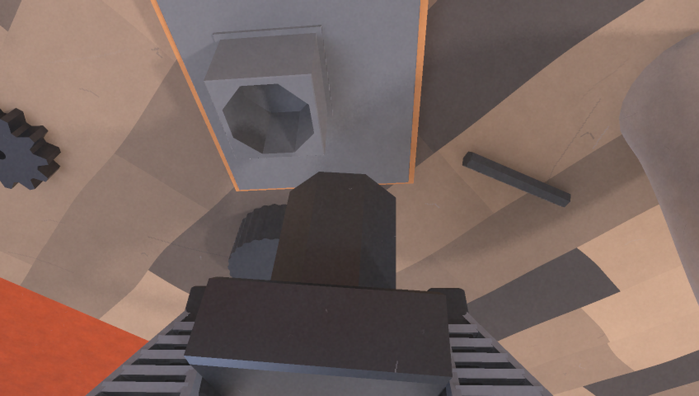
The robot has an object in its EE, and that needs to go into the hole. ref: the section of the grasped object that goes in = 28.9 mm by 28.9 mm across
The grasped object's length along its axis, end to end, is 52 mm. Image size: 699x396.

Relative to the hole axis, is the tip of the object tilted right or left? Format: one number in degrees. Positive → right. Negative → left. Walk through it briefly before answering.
Tip at [343, 205]
30 mm back along its center line: [332, 304]
If it were straight, that would be at [341, 304]
The difference has a component of 8.2 px left
At about 4.19 px/mm, that's 8.2 / 4.19 = 2.0 mm
Its tail end leans asin(2.0 / 30) = 4° that way, so its tip points right
=> 4

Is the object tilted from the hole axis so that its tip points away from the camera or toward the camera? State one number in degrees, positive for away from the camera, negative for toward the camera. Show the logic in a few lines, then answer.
If it were straight, the object would be seen about 51° from end-on
It's seen about 52° from end-on
Its tail end leans 52 - 51 = 1° away from the camera, so its tip points toward the camera
=> -1

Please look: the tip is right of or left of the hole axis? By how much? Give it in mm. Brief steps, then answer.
Tip at [343, 205], hole at [269, 121]
Gap along the axis ≈ 36.4 mm
Pushed straight in, it lands at [344, 122]
Its miss has a component of 74.9 px right
Scale that way ≈ 2.96 px/mm
Offset = 74.9 / 2.96 = 25.3 mm
=> 25.3 mm right

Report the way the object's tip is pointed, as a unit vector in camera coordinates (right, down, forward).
[0.08, -0.79, 0.61]

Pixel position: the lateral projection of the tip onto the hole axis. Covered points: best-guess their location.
[252, 204]
